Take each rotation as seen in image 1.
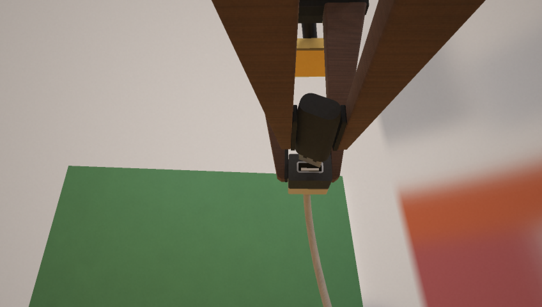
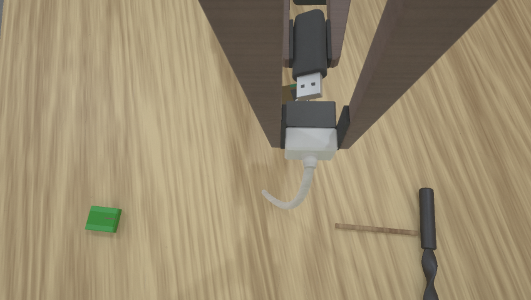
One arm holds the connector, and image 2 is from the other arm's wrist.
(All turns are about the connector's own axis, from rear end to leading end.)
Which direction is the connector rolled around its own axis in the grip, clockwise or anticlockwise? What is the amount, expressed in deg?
24° clockwise
